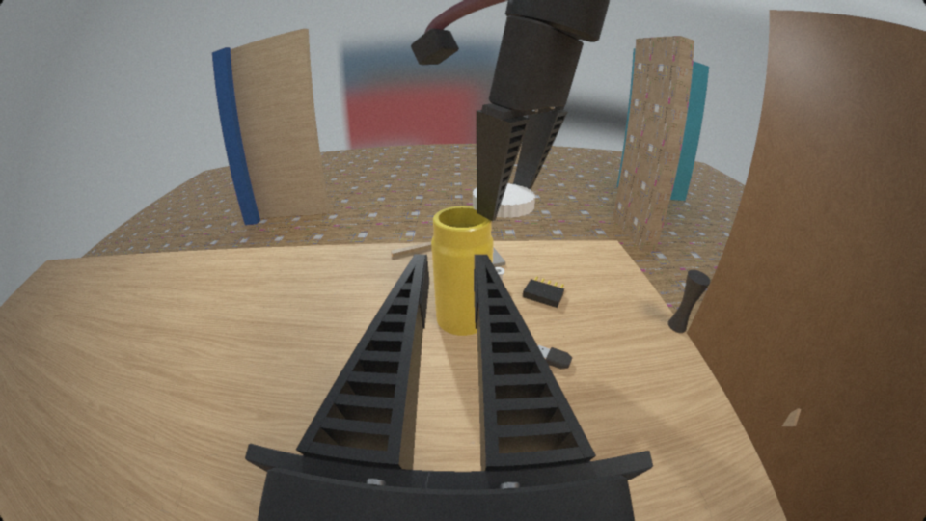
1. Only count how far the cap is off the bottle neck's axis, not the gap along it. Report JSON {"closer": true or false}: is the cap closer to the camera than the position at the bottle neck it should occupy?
{"closer": false}

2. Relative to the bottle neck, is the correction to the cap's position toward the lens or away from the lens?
Toward the lens

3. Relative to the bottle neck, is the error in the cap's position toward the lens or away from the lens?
Away from the lens

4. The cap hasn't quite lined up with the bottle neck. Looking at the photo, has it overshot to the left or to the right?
It has overshot to the right.

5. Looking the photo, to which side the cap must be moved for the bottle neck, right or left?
Left

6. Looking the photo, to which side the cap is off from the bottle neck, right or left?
Right
